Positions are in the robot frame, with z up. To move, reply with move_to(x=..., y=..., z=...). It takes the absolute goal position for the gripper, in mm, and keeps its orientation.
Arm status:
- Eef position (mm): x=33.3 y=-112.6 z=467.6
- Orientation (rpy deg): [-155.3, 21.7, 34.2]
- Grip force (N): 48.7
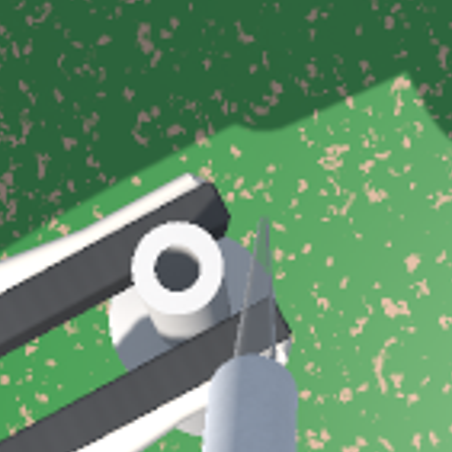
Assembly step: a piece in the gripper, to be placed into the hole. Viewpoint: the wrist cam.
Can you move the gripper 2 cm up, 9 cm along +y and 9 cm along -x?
move_to(x=-56.7, y=-22.6, z=487.6)
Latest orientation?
[-155.3, 21.7, 34.2]
